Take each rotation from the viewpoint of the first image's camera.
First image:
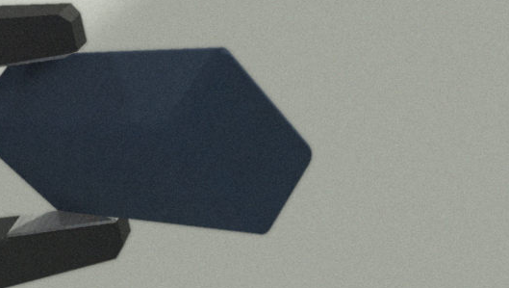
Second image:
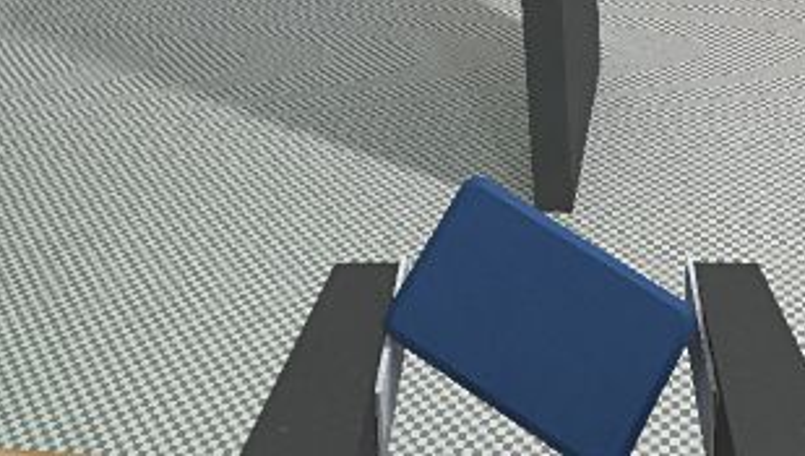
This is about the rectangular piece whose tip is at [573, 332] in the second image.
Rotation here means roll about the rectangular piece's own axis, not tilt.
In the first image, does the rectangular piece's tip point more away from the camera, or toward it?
Toward

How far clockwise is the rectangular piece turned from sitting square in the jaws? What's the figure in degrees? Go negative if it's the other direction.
-31
